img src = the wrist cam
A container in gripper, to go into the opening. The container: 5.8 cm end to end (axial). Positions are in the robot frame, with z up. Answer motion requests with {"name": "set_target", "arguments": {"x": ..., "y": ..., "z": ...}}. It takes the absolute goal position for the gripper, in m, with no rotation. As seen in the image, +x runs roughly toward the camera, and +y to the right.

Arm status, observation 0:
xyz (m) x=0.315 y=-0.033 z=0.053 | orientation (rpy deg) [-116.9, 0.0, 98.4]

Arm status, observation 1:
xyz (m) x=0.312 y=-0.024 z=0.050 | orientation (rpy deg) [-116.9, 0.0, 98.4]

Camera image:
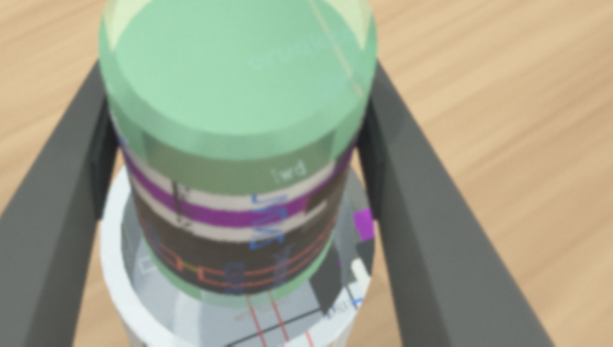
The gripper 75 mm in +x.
{"name": "set_target", "arguments": {"x": 0.387, "y": -0.024, "z": 0.050}}

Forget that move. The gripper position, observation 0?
x=0.315 y=-0.033 z=0.053

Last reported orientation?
[-116.9, 0.0, 98.4]
